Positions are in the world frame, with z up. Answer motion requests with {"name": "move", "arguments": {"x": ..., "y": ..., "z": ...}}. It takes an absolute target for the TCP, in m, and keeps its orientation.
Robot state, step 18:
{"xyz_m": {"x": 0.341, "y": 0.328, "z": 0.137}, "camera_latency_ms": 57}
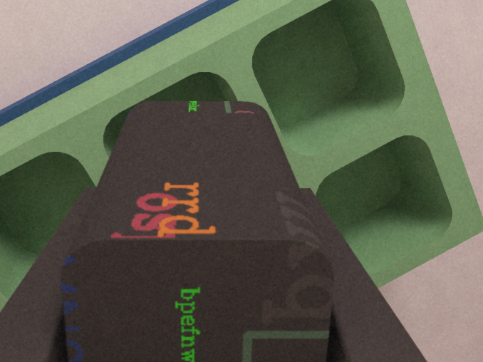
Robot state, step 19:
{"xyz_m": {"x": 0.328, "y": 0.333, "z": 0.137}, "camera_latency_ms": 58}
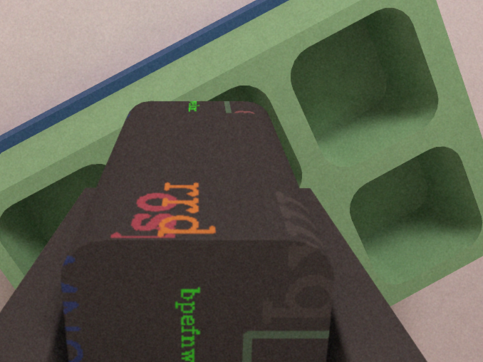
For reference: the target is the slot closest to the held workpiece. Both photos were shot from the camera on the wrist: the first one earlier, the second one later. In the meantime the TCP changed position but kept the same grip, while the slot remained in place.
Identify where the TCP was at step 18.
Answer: {"x": 0.341, "y": 0.328, "z": 0.137}
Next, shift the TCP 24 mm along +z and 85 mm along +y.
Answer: {"name": "move", "arguments": {"x": 0.328, "y": 0.418, "z": 0.161}}
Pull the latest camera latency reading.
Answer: 58 ms
